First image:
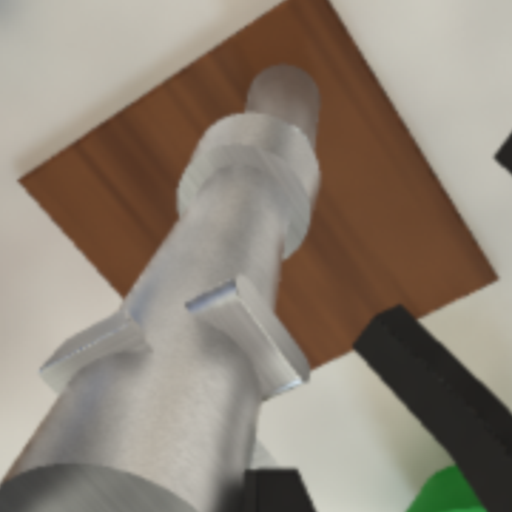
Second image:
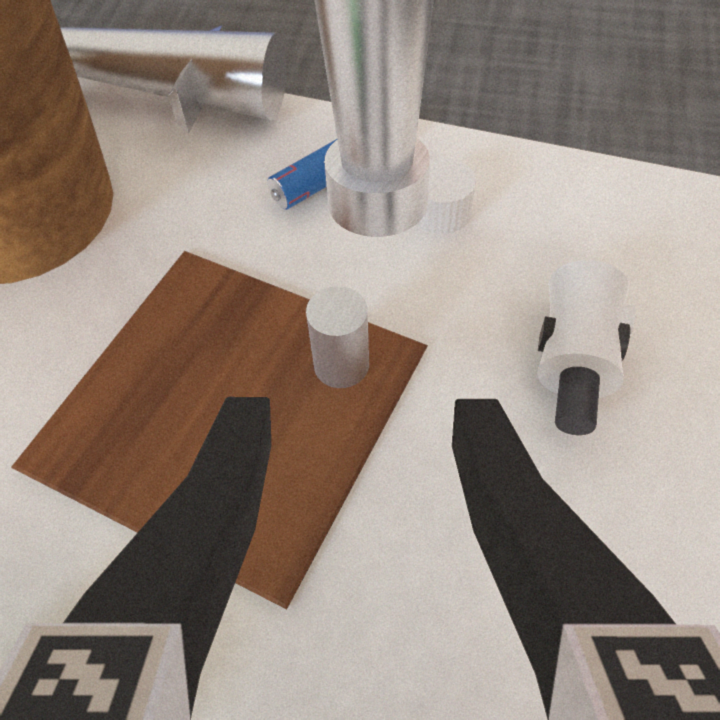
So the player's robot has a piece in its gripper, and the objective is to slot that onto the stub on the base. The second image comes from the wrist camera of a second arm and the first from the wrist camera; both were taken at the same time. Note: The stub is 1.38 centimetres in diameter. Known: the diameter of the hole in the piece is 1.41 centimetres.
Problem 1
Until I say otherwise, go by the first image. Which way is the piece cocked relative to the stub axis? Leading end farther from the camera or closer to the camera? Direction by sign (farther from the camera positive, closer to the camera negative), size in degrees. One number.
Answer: 1

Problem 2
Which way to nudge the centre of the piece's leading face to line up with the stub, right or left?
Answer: Right

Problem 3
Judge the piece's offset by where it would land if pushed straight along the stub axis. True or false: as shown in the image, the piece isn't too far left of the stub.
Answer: False

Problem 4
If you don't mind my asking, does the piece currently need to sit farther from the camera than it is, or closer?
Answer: farther

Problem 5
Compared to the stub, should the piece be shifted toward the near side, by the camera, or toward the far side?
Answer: Toward the far side, 10.9 mm.
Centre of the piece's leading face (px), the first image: [256, 175]
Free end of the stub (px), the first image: [274, 157]
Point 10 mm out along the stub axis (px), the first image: [270, 185]
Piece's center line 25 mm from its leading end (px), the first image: [223, 259]
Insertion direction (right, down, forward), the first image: [0.07, -0.71, 0.70]
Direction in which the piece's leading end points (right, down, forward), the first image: [0.16, -0.68, 0.72]
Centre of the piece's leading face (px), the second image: [378, 203]
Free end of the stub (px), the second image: [336, 310]
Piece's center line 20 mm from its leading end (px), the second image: [376, 116]
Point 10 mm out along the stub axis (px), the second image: [334, 282]
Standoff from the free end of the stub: 2.71 cm
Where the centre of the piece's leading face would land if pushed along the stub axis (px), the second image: [378, 288]
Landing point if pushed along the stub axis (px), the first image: [271, 95]

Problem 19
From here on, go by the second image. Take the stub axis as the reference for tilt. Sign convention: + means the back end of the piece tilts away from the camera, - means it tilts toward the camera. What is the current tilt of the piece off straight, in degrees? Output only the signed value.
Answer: +5
